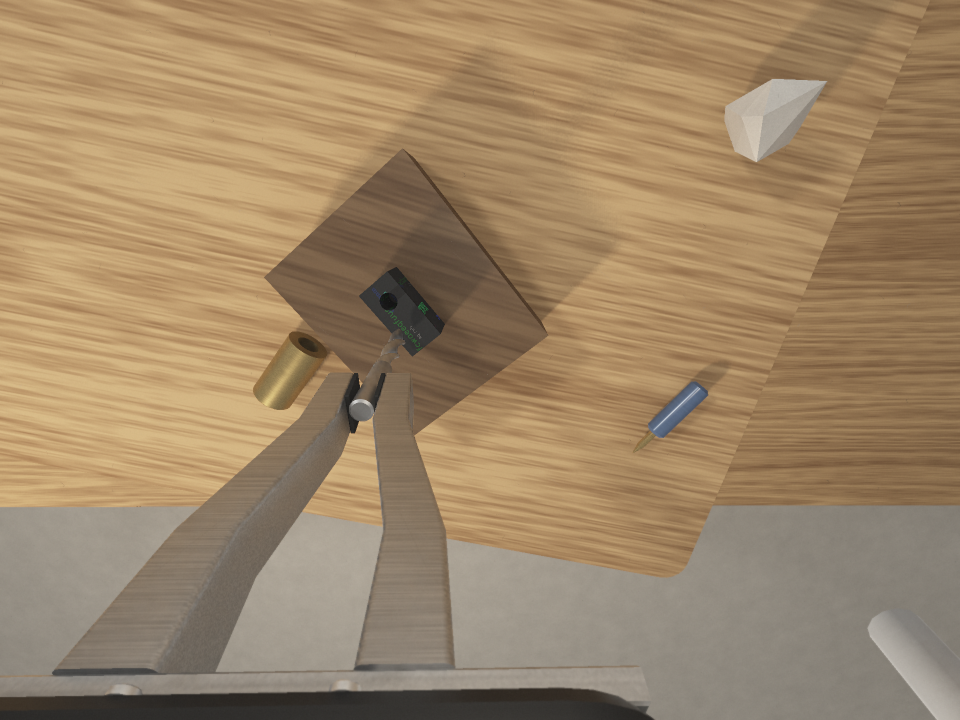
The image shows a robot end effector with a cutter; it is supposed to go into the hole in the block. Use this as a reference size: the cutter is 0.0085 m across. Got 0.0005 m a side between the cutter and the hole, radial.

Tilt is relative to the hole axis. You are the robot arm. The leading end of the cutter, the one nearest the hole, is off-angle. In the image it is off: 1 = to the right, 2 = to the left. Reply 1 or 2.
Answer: 2
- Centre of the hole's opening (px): (388, 301)
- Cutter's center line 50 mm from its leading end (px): (382, 370)
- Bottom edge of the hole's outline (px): (389, 310)

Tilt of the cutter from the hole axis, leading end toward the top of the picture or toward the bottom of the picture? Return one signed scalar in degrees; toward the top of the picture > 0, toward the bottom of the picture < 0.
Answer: 2

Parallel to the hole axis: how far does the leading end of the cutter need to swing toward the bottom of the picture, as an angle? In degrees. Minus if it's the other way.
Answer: 2
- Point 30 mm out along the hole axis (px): (374, 313)
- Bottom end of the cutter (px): (399, 336)
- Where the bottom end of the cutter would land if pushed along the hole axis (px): (401, 333)
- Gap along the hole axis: 5.9 mm
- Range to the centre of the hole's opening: 23.9 cm

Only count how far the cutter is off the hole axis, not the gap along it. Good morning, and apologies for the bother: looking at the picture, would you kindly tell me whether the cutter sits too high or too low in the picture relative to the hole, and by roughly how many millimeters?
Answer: Too low, by 17.3 mm
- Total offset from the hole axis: 18.3 mm
